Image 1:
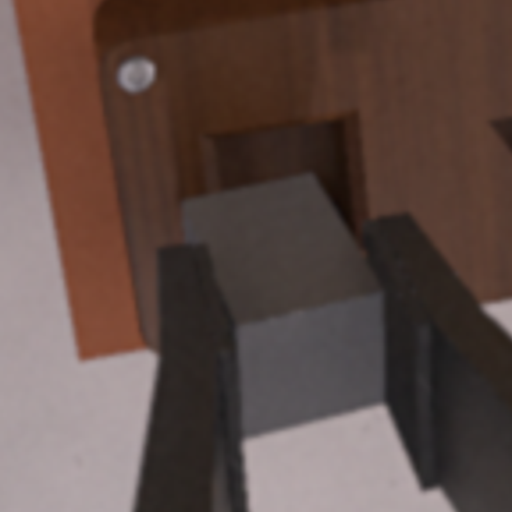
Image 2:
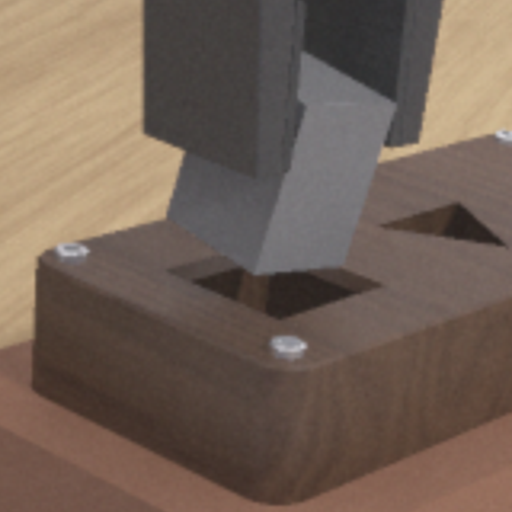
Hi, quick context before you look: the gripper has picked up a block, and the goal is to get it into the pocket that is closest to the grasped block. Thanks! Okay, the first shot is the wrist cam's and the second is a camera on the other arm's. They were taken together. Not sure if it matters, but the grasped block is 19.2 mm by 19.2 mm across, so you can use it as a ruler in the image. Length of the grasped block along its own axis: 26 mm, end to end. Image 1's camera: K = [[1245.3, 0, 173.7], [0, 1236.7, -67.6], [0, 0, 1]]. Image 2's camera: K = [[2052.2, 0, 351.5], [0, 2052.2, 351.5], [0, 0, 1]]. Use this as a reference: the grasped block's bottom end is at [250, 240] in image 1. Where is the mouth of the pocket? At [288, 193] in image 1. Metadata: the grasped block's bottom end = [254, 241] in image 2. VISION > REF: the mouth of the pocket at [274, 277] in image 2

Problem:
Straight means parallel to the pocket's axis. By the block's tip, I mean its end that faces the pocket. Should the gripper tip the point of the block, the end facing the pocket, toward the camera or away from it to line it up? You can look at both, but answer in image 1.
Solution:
Away from it
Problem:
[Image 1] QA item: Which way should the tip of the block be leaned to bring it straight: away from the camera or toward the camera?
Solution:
The tip should be leaned 10° away from the camera.
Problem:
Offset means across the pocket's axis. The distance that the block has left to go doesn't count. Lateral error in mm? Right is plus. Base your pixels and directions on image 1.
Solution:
-7.6 mm
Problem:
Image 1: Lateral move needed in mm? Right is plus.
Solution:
7.6 mm
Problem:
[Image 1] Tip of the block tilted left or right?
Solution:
Left
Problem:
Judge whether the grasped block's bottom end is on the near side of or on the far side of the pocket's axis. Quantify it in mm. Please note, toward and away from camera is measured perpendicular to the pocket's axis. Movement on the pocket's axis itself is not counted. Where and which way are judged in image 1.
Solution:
0.4 mm to the far side
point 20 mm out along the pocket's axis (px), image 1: [316, 264]
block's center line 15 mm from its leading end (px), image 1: [284, 309]
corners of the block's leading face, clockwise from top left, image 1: [181, 200], [311, 172], [314, 277], [190, 306]
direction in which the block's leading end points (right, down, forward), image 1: [-0.25, -0.40, 0.88]
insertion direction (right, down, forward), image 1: [-0.11, -0.28, 0.95]
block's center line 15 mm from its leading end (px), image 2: [284, 147]
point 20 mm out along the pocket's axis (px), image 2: [286, 152]
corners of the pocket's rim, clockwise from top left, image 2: [181, 271], [271, 245], [367, 284], [278, 312]
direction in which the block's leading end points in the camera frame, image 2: [-0.30, 0.88, 0.37]
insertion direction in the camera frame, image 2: [-0.10, 0.92, 0.38]
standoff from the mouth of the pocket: 8.0 mm
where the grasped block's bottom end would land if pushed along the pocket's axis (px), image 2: [250, 292]
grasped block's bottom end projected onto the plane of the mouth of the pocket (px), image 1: [241, 213]
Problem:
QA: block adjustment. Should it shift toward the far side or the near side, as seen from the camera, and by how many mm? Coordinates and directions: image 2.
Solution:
Far side, 6.8 mm
